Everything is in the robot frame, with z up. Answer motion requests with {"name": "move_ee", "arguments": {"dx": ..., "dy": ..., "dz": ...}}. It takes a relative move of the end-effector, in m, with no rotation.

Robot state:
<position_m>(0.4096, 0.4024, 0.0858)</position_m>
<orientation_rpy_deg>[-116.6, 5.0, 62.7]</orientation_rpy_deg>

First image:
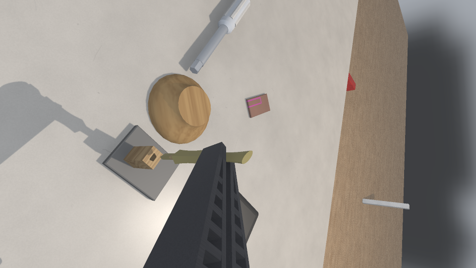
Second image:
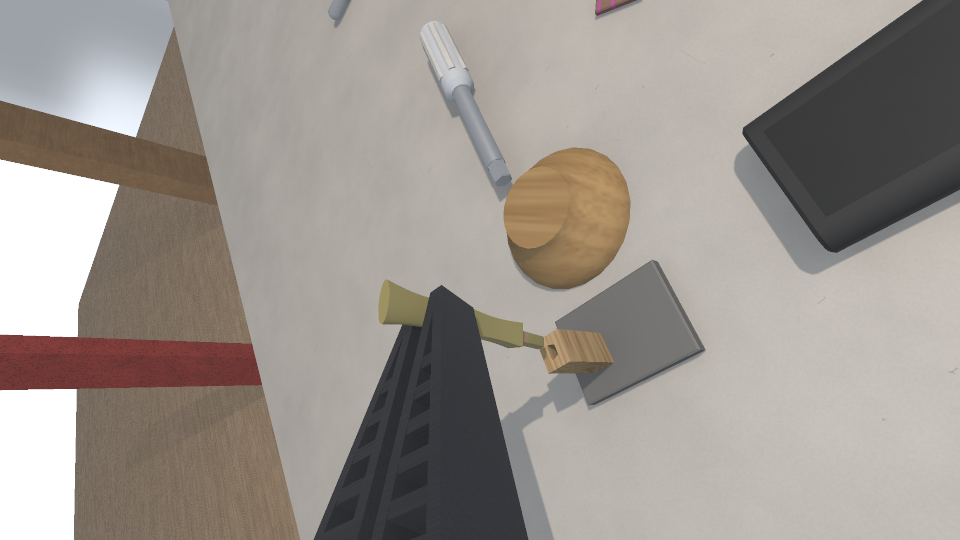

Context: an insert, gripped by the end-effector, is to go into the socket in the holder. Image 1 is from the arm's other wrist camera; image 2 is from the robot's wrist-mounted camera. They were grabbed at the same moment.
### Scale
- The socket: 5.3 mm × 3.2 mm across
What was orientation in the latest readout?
[-116.6, 5.0, 62.7]
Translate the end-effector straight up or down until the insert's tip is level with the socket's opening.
{"name": "move_ee", "arguments": {"dx": 0.0000, "dy": 0.0000, "dz": -0.0074}}
